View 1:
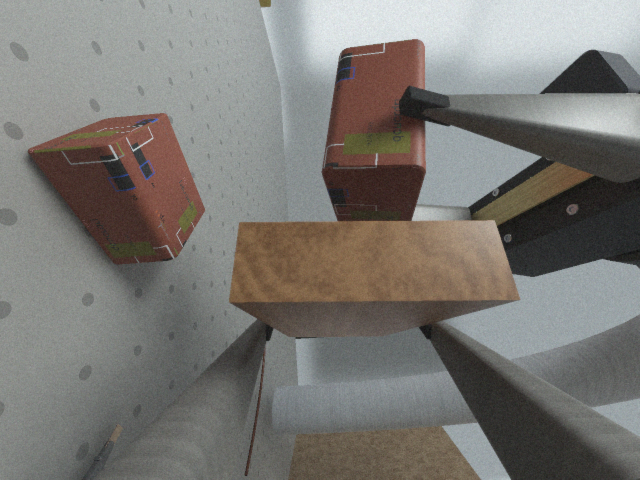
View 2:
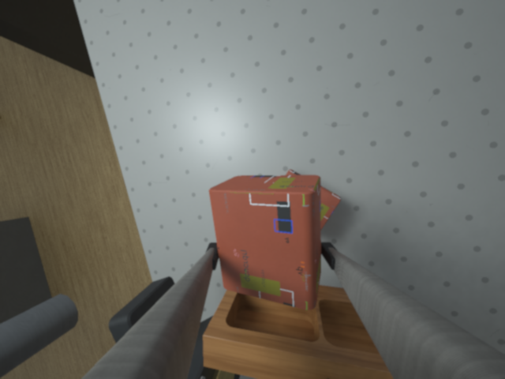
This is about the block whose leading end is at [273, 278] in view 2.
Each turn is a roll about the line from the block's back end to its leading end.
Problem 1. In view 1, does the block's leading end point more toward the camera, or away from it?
Toward
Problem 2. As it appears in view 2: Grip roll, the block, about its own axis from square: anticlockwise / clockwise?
Clockwise
